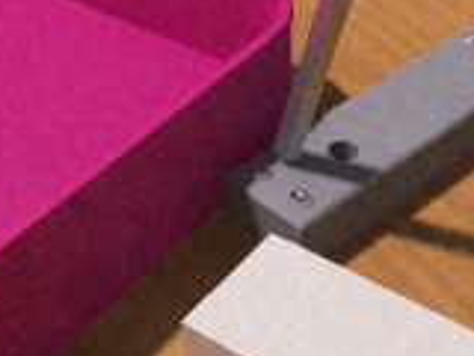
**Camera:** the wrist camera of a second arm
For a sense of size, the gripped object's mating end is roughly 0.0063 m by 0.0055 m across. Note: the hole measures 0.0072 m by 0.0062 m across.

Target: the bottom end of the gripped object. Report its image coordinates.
(287, 150)
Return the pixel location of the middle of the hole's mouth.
(343, 150)
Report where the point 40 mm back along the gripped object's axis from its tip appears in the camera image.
(333, 8)
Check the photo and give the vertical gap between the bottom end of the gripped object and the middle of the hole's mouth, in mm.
2 mm
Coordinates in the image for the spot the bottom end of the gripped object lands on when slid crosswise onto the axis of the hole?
(343, 143)
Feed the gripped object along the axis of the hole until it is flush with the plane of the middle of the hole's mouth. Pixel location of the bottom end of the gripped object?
(287, 157)
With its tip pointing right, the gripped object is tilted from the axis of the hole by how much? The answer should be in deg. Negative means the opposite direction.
-11
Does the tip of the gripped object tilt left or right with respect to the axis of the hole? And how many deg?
left, 11 degrees
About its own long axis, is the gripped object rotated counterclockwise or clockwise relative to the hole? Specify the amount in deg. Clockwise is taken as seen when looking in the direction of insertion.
Hard to tell from this view: probably between 16 degrees clockwise and 21 degrees counterclockwise. I'd look again from closer, or from another side.
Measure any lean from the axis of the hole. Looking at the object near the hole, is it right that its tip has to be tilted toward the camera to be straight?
Yes
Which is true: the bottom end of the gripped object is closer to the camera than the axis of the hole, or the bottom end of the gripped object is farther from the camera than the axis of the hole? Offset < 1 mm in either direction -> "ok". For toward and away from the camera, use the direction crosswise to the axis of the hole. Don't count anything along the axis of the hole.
closer
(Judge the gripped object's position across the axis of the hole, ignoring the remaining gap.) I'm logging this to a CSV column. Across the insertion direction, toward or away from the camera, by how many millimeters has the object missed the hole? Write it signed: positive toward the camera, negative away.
3
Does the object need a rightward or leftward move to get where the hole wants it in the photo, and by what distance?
Rightward, 11 mm
